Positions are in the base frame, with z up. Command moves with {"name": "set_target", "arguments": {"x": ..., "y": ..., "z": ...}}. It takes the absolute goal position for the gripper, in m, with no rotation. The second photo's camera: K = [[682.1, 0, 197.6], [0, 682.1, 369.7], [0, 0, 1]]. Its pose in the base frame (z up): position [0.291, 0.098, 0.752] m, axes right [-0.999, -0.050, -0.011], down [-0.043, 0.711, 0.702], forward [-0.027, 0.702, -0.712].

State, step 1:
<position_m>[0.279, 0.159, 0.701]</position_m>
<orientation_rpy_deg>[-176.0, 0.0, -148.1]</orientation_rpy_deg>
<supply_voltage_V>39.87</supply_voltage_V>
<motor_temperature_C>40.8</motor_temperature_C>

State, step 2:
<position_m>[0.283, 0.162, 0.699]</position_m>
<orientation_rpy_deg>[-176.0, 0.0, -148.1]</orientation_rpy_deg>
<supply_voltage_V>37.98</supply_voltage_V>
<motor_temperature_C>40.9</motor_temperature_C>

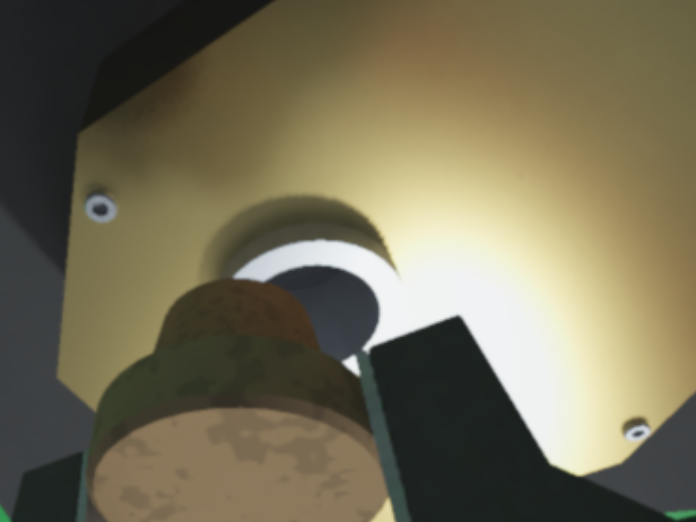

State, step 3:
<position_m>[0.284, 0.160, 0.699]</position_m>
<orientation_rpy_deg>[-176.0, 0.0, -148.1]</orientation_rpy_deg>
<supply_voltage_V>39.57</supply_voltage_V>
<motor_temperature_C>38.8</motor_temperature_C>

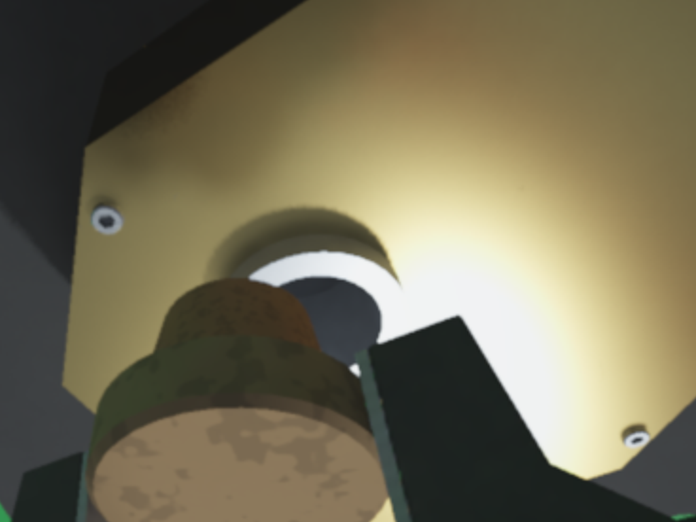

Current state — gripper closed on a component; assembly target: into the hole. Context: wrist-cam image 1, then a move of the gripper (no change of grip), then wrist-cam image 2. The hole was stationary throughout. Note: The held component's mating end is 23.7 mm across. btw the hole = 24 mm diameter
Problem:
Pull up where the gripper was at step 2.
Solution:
[0.283, 0.162, 0.699]
